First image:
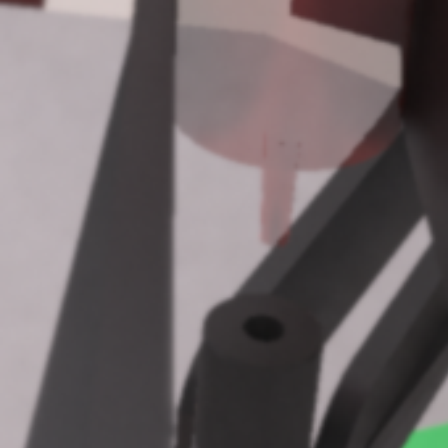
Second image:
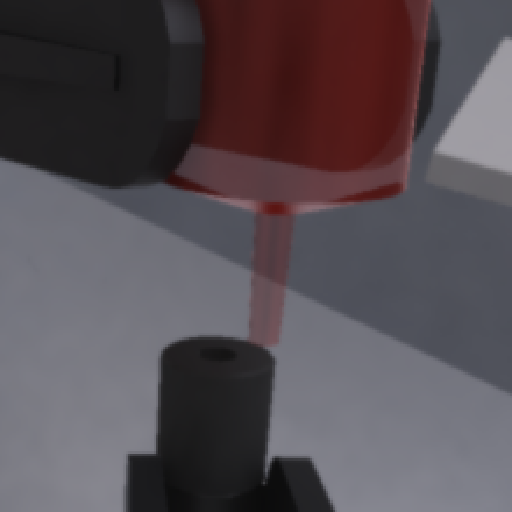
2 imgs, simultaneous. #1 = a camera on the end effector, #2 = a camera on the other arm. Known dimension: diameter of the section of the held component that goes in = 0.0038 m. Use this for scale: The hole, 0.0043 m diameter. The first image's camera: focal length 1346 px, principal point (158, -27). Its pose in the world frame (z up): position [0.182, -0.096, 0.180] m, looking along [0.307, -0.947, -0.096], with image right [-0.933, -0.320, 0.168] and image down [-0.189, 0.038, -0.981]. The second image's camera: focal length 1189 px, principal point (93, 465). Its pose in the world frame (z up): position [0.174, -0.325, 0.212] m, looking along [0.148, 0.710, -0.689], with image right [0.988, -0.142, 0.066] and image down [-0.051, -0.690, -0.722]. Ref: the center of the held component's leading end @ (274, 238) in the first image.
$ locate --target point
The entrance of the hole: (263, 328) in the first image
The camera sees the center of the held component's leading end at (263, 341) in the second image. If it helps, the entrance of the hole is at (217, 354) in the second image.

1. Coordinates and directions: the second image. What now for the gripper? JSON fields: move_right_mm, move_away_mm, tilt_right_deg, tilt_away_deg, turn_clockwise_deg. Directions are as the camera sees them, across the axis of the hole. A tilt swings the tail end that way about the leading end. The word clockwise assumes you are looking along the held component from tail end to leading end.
{"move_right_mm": -4.6, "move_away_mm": 8.2, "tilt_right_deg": 0, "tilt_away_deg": -2, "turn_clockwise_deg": 0}

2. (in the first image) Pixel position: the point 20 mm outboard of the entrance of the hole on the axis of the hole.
(282, 157)

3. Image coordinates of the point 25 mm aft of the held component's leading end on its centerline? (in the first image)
(290, 28)

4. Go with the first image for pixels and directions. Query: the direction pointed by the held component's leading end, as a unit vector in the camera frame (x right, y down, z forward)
[-0.03, 0.91, 0.42]

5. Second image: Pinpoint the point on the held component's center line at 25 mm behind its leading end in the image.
(287, 80)

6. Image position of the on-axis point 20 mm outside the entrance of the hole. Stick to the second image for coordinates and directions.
(230, 167)

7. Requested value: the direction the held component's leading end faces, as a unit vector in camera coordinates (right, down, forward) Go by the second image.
[-0.03, 0.92, 0.39]

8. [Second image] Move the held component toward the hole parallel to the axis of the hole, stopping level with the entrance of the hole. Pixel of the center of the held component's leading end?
(259, 384)

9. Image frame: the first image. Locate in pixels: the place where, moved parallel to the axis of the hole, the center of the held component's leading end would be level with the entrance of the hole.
(270, 274)
